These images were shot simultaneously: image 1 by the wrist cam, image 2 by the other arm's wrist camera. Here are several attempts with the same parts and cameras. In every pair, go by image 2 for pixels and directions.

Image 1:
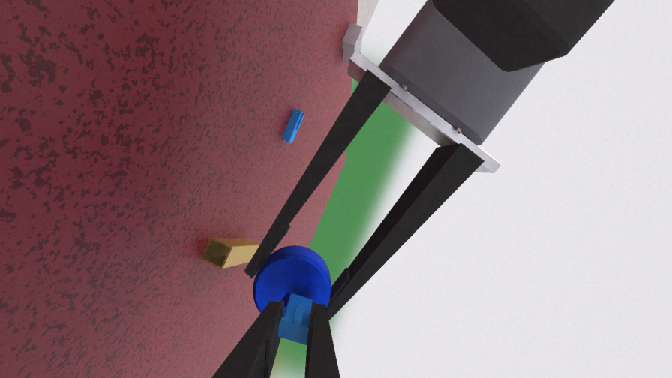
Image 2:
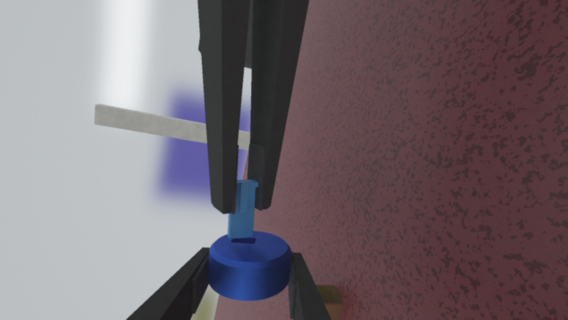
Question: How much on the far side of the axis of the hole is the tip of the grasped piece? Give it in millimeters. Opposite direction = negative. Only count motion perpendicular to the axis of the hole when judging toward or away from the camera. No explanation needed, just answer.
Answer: -4.4
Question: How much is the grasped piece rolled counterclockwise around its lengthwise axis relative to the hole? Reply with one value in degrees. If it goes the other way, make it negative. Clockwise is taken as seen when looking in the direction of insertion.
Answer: +18.9
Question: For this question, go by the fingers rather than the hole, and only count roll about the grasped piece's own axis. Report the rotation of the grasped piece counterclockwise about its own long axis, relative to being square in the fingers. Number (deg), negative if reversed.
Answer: -14.8
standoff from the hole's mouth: 4.2 mm

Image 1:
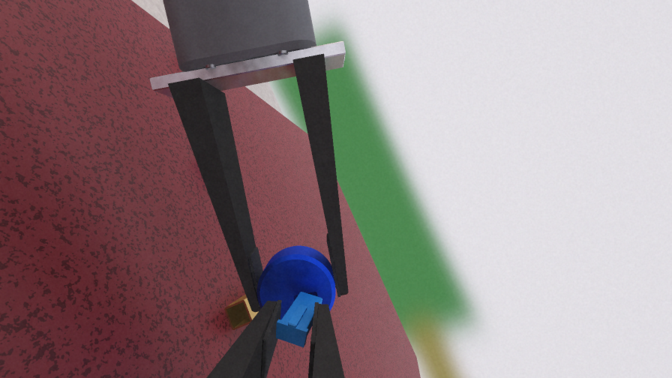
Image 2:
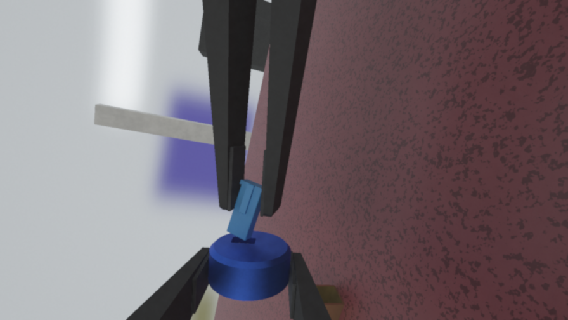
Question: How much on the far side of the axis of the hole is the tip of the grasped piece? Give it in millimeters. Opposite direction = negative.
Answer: -0.8
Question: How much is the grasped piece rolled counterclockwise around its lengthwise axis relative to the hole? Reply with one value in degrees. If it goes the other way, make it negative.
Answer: -21.9
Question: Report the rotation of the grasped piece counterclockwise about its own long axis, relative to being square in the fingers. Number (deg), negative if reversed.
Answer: -7.1
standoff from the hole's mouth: 3.3 mm

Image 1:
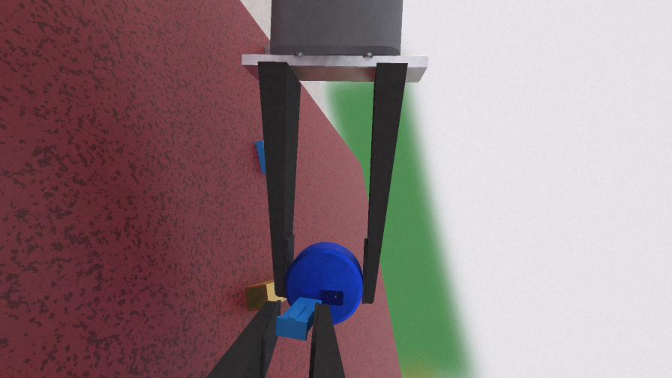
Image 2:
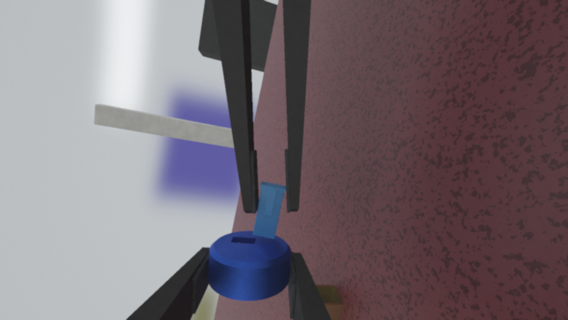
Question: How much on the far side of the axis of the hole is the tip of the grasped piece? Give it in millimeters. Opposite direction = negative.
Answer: +2.9
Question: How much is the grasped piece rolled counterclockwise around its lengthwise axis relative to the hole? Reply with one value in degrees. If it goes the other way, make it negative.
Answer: -1.1
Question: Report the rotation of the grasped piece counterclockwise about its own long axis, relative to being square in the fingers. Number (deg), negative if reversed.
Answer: -0.6
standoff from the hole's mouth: 2.1 mm

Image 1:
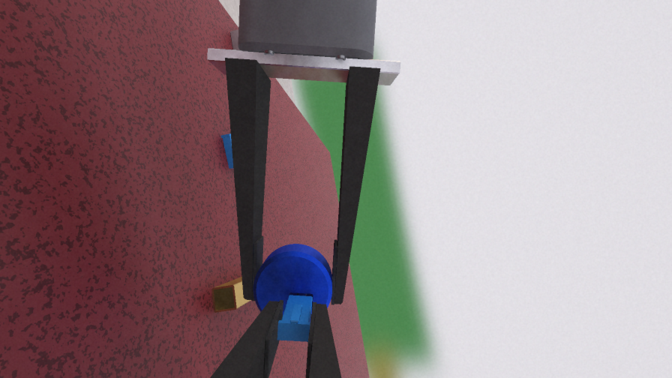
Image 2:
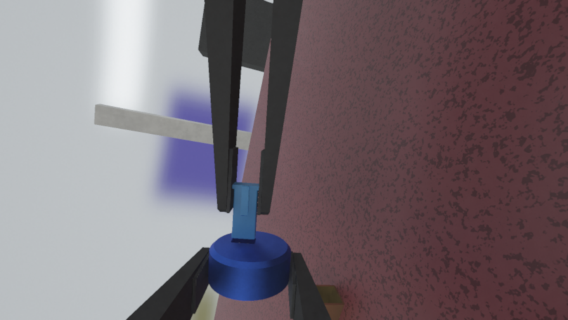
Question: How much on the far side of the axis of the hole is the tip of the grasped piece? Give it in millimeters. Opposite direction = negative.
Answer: 0.0
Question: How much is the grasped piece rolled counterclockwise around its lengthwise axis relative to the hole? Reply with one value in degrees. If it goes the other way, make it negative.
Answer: 0.0
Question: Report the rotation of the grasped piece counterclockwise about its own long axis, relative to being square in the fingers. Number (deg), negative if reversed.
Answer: 0.0
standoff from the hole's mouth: 2.0 mm

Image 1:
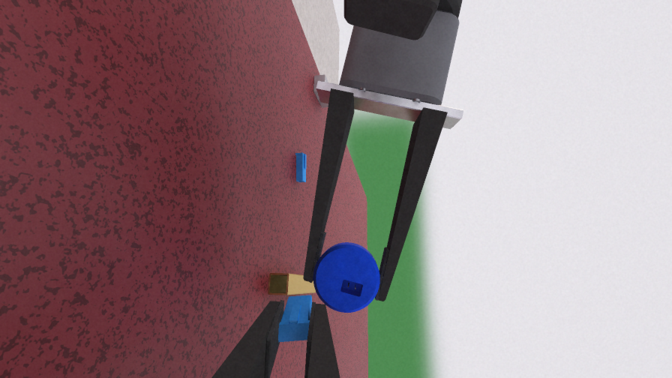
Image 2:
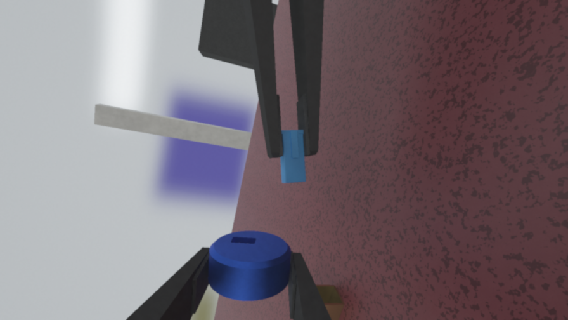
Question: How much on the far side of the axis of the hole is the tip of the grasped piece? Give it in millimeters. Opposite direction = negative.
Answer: +5.4
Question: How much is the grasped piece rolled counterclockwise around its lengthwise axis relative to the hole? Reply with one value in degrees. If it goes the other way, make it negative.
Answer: +17.7
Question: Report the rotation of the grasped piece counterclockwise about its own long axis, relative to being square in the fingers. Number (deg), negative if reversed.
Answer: +7.8
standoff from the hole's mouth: 30.1 mm
